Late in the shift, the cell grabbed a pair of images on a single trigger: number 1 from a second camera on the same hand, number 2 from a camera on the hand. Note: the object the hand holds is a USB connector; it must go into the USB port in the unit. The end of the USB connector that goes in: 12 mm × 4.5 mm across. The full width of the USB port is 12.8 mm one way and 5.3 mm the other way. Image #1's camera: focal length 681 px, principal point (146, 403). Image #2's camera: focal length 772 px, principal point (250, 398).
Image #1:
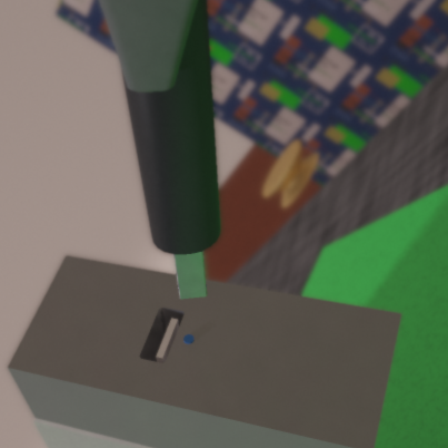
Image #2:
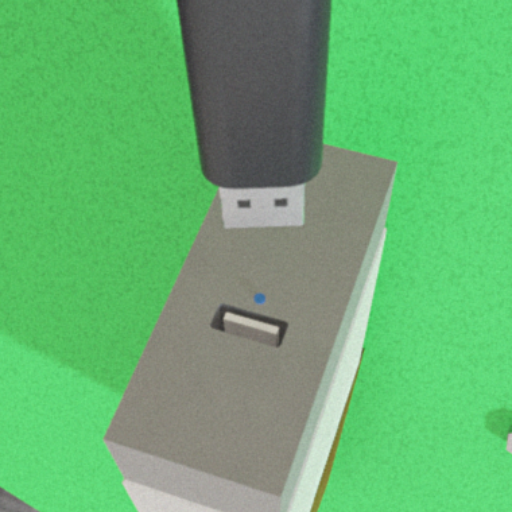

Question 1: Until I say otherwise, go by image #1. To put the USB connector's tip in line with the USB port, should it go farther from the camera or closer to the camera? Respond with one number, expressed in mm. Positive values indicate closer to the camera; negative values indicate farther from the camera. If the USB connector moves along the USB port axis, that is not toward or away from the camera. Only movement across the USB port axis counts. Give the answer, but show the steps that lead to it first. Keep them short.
Image #1: tip at (191, 271), USB port at (162, 334)
Image #2: tip at (263, 215), USB port at (249, 325)
Let g be the gap along the axis, d the offset away from image #1's camera, and s the offset to the right in image #1
s ≈ 6.9 mm
In image #1 it looks 9.3 mm out along the axis: 0.61 g + 0.79 d - 0.03 s = 9.3
In image #2 it looks 3.2 mm across the axis (right is positive): -1.0 d - 0.04 s = 3.2
Solving: g = 20.1 mm, d = -3.5 mm
Answer: -3.5
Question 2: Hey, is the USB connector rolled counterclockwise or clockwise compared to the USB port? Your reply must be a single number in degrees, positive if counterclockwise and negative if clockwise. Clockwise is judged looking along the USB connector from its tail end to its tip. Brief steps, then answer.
Across its tip, its midline runs from (178, 272) to (205, 269)
Matched to the USB port, that would run from (178, 268) to (204, 273)
So it's rolled about 20° counterclockwise
Answer: 20
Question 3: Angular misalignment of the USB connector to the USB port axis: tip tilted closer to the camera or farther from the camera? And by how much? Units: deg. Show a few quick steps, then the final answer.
Tip at (191, 271)
30 mm back along its center line: (172, 111)
If it were straight, that would be at (173, 112)
The difference has a component of 1.5 px farther from the camera
At about 4.9 px/mm, that's 1.5 / 4.9 = 0.3 mm
Its tail end leans asin(0.3 / 30) = 1° that way, so its tip points closer to the camera
Answer: closer, 1°
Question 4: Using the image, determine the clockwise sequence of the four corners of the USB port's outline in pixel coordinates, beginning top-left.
(160, 306), (185, 311), (164, 363), (138, 358)
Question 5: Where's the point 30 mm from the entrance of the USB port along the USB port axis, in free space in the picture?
(140, 219)
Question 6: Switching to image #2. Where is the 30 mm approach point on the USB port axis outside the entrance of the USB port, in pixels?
(242, 213)
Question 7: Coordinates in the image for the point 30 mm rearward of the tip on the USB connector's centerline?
(256, 52)
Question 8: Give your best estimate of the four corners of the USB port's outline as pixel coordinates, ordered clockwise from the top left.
(219, 302), (289, 322), (279, 348), (208, 327)
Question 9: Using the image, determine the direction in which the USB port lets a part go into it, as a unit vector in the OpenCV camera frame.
[0.03, 0.42, 0.91]
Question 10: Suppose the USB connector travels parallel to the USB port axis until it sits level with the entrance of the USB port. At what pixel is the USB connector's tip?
(265, 289)
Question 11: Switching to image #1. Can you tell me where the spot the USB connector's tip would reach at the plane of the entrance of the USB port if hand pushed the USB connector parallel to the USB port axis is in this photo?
(199, 343)
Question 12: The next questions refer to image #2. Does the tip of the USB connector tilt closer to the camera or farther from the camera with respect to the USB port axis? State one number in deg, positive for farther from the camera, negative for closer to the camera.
0
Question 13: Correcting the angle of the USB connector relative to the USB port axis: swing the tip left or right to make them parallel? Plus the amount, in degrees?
left, 1°
